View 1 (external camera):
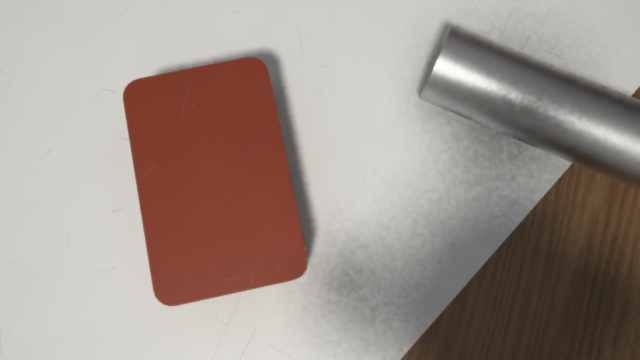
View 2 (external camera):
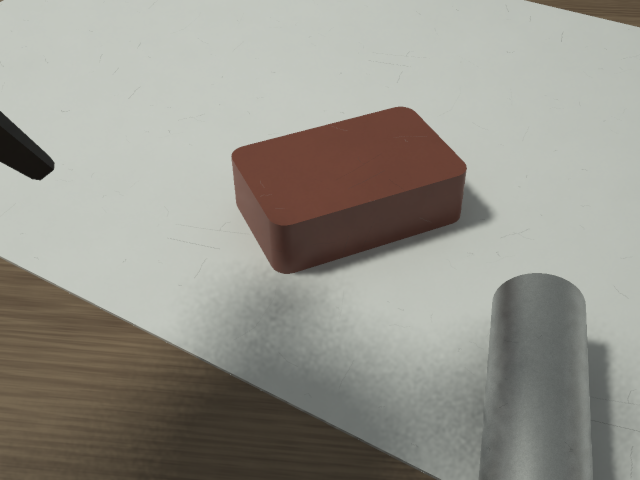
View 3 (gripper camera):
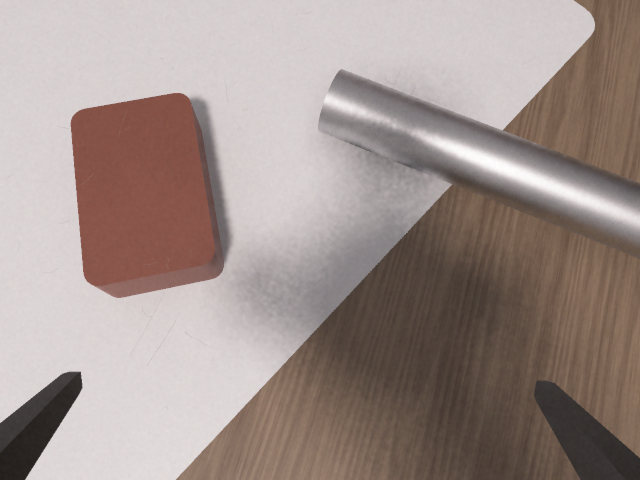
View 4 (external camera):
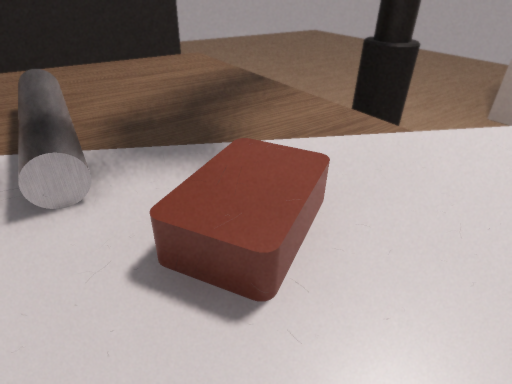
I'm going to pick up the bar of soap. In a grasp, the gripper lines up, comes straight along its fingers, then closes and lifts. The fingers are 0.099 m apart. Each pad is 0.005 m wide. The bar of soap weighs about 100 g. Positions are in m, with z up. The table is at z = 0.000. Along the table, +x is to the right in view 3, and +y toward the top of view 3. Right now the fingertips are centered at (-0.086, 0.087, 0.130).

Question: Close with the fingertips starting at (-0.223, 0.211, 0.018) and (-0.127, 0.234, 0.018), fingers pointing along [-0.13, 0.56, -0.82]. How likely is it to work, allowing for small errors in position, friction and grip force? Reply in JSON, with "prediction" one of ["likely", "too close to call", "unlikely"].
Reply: {"prediction": "too close to call"}
